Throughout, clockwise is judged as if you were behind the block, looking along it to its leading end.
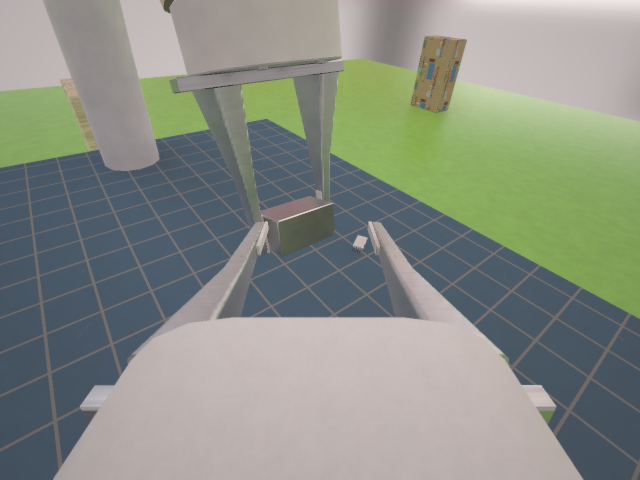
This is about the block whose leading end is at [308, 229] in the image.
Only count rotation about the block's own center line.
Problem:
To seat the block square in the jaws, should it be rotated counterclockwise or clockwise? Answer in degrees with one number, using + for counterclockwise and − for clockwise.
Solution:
-4
